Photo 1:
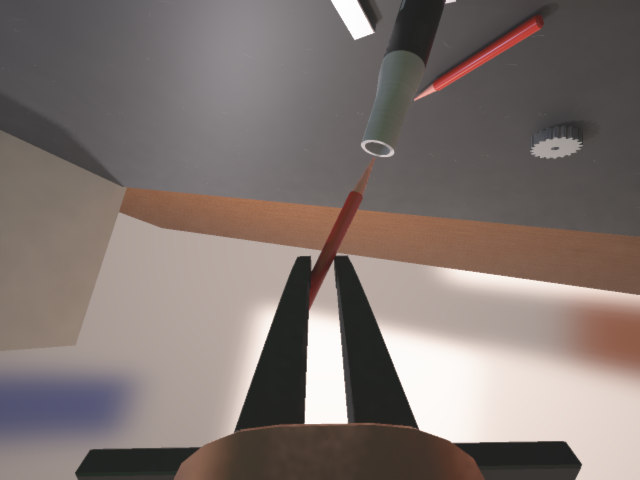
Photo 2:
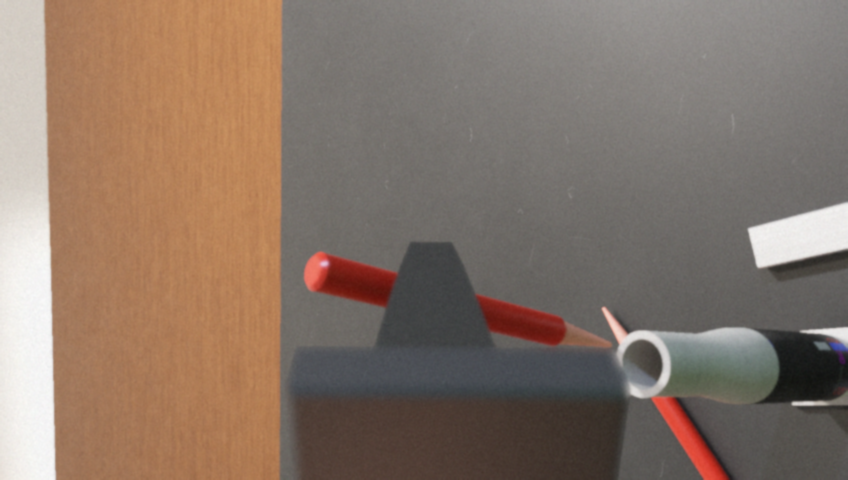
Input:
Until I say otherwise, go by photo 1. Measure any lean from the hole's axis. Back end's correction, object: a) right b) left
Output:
a
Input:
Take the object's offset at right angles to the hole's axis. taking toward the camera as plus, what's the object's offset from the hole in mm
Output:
-12.2 mm
